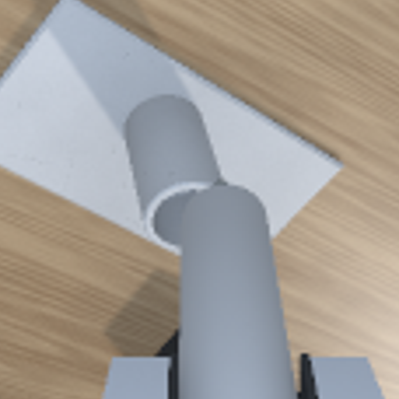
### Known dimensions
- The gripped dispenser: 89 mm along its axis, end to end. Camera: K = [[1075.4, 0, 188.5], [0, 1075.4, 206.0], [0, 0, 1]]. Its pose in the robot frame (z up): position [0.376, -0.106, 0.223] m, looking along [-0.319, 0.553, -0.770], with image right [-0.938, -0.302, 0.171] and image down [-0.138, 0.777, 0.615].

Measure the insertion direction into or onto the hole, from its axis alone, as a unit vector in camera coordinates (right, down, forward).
[-0.17, -0.61, 0.77]
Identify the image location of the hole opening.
(188, 218)
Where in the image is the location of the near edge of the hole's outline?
(179, 191)
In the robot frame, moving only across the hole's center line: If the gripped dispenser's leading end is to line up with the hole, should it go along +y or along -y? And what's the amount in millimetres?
+y, 15.3 mm
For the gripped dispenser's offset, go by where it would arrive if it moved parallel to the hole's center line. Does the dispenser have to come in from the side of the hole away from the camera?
No
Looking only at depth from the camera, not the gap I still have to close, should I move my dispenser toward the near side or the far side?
Toward the far side.
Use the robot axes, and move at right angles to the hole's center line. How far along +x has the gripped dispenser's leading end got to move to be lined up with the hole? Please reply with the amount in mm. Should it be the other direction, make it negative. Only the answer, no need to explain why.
0.2
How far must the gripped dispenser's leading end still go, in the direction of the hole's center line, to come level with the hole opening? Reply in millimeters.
8.7 mm
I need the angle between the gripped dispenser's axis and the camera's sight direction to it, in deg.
22.2 deg
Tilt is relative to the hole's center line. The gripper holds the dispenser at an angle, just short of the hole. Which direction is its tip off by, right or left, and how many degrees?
Right, 5.7 degrees
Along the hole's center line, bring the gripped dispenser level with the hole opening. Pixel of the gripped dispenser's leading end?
(212, 158)
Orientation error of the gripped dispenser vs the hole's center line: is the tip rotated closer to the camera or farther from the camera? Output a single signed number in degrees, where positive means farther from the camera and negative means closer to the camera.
17.3
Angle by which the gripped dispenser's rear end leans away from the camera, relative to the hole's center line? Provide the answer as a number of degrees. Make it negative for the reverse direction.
-17.3
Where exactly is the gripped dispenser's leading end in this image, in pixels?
(221, 185)
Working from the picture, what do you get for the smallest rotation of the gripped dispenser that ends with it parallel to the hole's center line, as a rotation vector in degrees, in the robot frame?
[-12, -14, 0]
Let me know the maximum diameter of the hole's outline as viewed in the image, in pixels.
73 px
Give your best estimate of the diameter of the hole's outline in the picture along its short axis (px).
55 px
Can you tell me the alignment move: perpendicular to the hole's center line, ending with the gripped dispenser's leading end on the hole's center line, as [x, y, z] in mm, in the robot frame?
[0.2, 15.3, 0.0]
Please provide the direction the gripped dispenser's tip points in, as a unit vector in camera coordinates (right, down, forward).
[0.00, -0.39, 0.92]
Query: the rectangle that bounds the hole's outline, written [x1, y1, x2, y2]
[152, 189, 223, 246]
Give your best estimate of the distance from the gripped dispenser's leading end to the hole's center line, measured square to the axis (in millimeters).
15.3 mm
